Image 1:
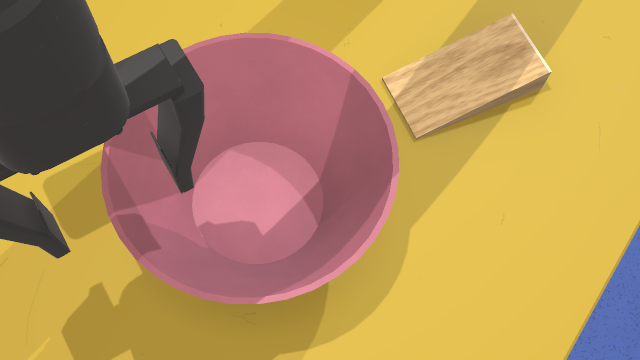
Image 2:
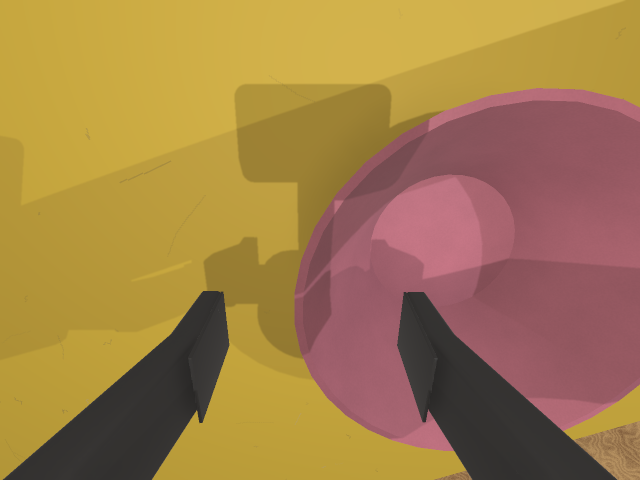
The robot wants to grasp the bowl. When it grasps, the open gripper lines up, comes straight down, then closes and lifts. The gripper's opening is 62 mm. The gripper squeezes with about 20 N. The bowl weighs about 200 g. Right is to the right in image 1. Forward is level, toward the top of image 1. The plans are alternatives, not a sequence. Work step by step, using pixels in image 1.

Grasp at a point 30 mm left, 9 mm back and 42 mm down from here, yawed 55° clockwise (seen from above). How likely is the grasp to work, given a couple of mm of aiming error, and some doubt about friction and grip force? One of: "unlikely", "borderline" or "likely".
Open fingertips: [34, 224] and [128, 267]
Their height above the table: 41 mm
Way in: a finger hits the bowl at [127, 237].
Answer: unlikely

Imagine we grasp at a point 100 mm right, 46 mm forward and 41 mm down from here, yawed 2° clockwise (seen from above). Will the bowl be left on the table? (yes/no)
Open fingertips: [264, 180] and [355, 136]
Their height above the table: 42 mm
Way in: a finger hits the bowl at [378, 127].
Answer: yes
